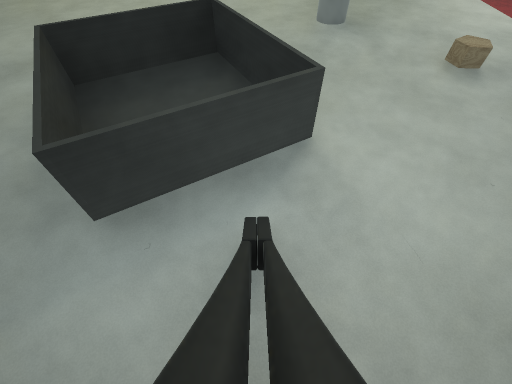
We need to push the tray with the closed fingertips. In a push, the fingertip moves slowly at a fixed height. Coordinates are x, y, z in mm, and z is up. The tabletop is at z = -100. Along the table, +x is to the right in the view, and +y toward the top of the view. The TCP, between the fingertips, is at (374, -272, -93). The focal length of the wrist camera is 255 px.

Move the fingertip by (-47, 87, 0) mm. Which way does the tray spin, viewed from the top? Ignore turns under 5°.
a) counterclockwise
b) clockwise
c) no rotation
c
